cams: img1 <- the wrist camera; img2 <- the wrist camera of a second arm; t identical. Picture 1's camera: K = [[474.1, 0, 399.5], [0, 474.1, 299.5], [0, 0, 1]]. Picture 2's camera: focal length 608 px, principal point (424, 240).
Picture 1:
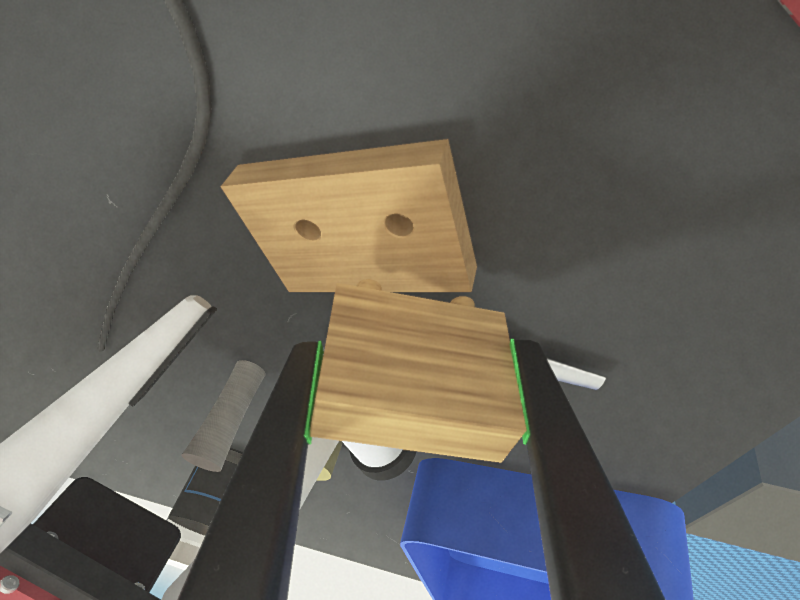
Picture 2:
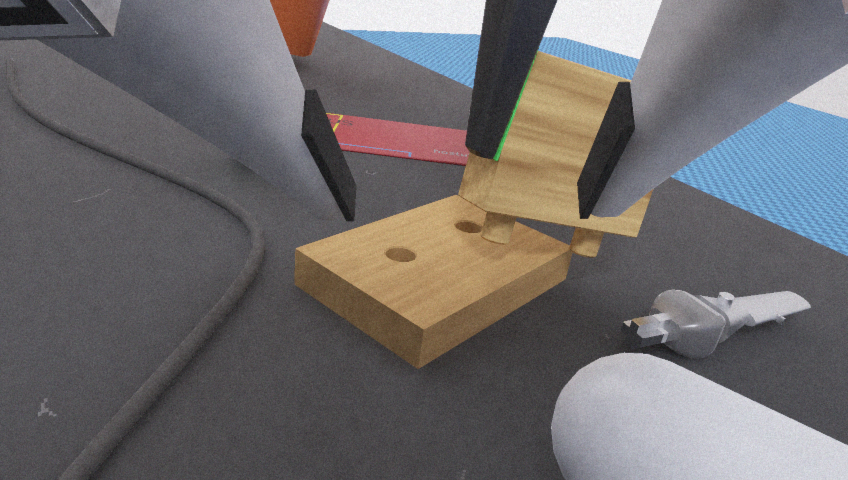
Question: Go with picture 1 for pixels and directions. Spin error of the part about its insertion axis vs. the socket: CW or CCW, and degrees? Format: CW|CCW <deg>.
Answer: CW 28.0

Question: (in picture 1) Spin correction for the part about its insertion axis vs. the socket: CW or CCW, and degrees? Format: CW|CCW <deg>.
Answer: CCW 28.0
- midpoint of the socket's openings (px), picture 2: (436, 239)

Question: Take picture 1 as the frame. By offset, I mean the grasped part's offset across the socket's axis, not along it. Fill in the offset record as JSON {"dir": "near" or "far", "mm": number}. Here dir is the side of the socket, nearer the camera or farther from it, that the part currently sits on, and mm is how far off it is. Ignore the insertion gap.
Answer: {"dir": "far", "mm": 13.2}
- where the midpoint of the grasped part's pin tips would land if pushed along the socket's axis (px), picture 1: (418, 286)
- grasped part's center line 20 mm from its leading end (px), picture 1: (415, 345)
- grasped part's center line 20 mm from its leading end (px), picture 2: (561, 176)
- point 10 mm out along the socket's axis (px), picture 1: (339, 252)

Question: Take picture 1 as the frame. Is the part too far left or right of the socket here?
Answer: right

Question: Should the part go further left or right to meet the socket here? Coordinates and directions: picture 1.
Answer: left

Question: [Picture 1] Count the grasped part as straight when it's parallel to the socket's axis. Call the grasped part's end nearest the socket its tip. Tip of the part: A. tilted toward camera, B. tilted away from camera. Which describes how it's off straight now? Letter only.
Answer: B

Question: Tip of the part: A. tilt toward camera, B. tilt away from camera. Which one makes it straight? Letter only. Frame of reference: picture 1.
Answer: A
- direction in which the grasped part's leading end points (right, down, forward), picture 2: [-0.24, 0.94, 0.23]
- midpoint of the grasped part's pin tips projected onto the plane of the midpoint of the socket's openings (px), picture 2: (536, 259)
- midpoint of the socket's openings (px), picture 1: (351, 228)
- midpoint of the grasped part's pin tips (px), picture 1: (416, 295)

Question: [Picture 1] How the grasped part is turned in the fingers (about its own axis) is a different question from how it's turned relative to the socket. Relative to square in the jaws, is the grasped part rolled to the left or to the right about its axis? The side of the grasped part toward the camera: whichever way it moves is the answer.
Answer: right

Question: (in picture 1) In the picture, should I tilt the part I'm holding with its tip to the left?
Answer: No
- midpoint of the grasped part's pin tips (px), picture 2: (539, 247)

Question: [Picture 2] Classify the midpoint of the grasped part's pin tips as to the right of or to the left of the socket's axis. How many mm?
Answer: 28.4 mm right

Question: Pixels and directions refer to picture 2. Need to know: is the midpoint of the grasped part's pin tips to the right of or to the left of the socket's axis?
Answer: right
